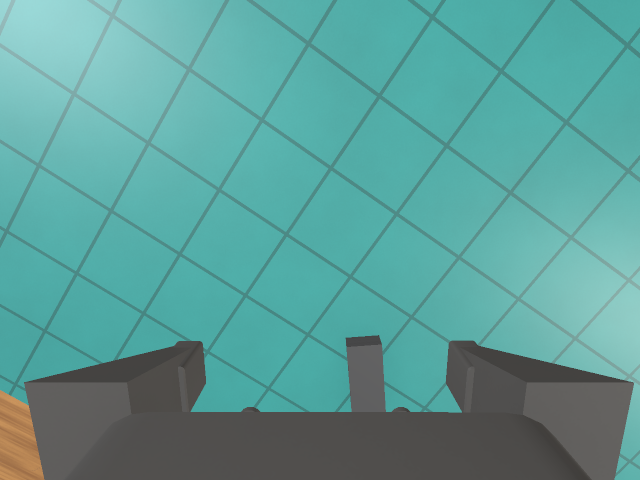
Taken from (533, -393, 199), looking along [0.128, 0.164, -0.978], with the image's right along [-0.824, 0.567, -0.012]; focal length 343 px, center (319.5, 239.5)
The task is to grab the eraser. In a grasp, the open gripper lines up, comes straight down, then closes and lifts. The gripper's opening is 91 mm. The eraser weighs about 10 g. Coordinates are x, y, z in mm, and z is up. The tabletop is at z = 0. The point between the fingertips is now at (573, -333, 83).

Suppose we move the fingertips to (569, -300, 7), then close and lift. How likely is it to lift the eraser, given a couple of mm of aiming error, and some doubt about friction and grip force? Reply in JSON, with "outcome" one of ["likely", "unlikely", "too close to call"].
{"outcome": "too close to call"}

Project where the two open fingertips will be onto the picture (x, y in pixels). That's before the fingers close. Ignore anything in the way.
(287, 331) and (437, 330)
